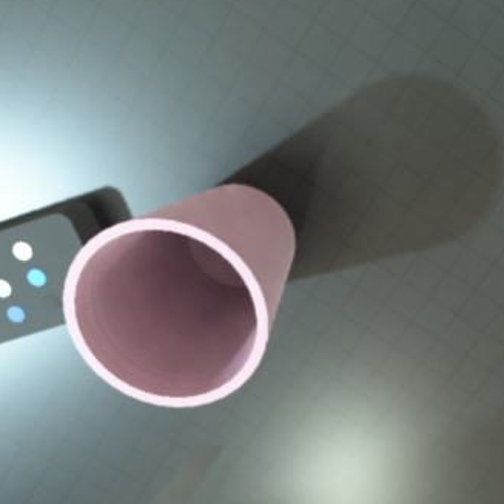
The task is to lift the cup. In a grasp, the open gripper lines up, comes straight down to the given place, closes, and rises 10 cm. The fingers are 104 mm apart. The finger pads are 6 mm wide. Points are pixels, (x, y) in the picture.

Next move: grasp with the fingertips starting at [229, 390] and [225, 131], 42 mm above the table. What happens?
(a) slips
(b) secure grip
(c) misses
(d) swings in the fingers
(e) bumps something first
b
